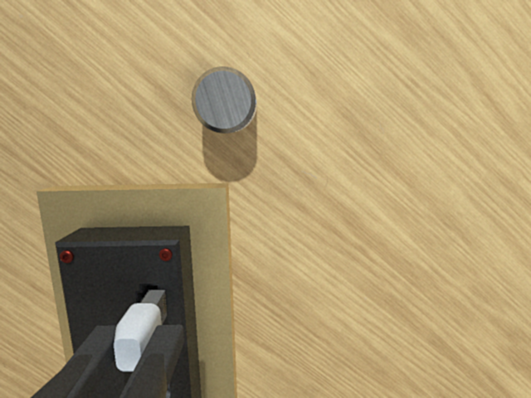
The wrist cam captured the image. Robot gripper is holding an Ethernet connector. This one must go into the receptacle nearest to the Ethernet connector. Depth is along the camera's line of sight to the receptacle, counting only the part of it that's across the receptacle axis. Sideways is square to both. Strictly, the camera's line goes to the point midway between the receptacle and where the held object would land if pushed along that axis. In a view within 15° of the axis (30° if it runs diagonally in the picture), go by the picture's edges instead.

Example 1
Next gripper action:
Shift the Ethernet connector 4 mm left. Then push it straight in.
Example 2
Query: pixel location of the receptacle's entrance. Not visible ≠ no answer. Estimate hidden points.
(151, 297)
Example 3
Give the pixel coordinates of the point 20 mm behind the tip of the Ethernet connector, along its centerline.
(141, 331)
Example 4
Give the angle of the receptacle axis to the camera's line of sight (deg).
34
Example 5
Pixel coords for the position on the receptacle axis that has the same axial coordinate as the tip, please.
(150, 299)
